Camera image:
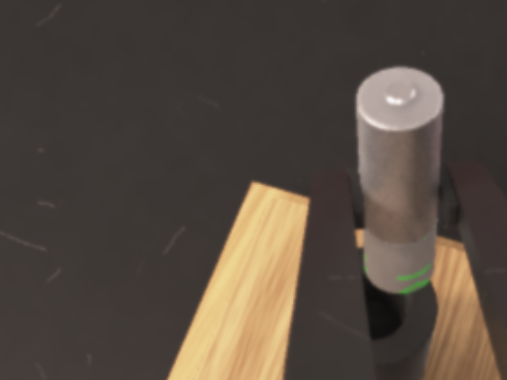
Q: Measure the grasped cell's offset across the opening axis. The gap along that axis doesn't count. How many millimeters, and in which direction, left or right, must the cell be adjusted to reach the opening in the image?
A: 4.9 mm, left

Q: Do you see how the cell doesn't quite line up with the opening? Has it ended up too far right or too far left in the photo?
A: It's ended up too far right.

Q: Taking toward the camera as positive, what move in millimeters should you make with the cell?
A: 4.5 mm

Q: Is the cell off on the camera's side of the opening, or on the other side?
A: the other side

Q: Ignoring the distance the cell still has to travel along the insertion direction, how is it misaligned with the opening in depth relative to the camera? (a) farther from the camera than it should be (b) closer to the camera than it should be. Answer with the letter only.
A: a

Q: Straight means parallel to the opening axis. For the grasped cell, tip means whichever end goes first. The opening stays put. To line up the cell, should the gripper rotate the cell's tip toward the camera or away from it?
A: Rotate the tip 9° away from the camera.

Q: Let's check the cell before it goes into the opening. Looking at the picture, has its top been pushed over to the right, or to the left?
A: Left

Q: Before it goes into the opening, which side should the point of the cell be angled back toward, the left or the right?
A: It should be angled back toward the left.
